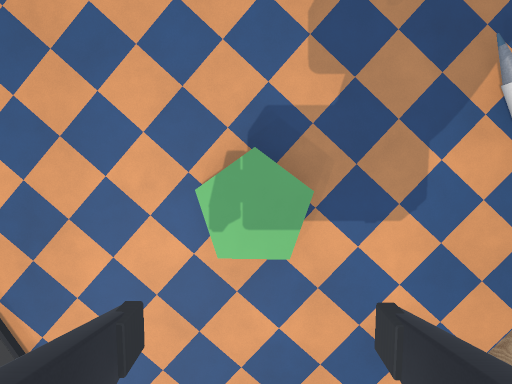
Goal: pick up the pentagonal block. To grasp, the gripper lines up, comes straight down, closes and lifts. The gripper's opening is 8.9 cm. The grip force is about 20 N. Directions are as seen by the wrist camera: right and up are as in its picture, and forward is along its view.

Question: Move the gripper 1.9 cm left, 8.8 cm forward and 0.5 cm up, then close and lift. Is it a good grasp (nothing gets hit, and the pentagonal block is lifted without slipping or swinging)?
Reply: No.

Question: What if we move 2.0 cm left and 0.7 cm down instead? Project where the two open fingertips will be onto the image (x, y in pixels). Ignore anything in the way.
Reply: (94, 341) and (323, 343)

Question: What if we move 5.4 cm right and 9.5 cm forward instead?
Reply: (270, 263) and (394, 263)
